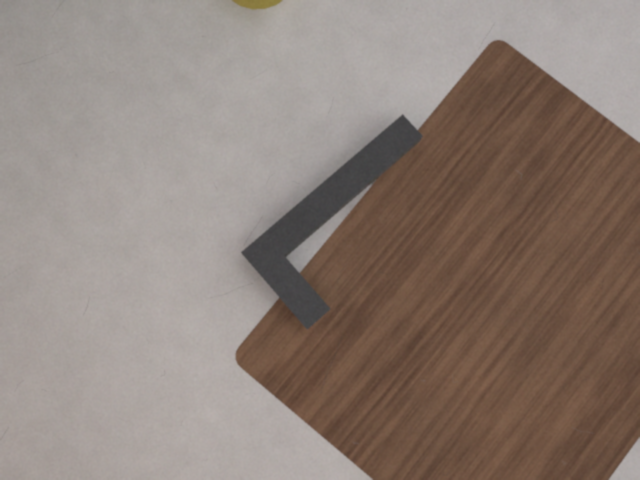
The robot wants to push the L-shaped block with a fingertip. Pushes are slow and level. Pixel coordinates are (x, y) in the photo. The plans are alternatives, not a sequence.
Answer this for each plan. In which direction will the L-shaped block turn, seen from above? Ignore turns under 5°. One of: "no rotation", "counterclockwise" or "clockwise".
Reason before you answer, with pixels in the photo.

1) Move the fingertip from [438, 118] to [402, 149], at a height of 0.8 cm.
Center of mass: [323, 218]
Looking along the push, its line passes 0.1 cm right of the center of mass.
That leaves almost no lever to turn it.
Answer: no rotation

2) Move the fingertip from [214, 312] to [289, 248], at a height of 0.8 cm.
Center of mass: [323, 218]
The line of the push goes through the center of mass.
That leaves almost no lever to turn it.
Answer: no rotation

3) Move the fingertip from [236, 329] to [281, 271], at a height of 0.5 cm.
Center of mass: [323, 218]
Looking along the push, its line passes 0.1 cm left of the center of mass.
That leaves almost no lever to turn it.
Answer: no rotation
